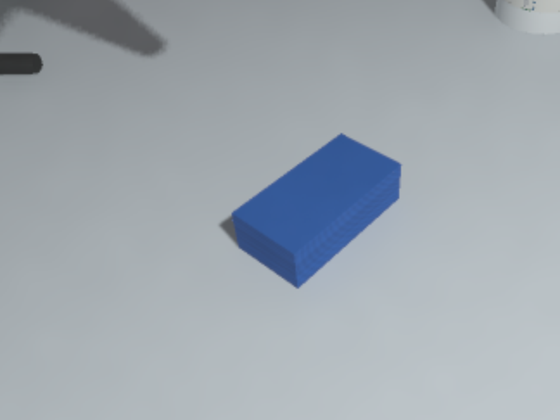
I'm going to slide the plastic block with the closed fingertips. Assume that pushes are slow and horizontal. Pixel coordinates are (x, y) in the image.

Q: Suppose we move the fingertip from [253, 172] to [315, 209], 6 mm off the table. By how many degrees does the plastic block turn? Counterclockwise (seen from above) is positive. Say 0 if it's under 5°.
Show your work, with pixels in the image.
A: In the image, it goes mostly right.
The center of mass is at [321, 205]. Projected to the push's height, it's at [321, 213].
The push's line passes through the center of mass.
Pushing right, through the center of mass, slides it with almost no turn.
Answer: 0
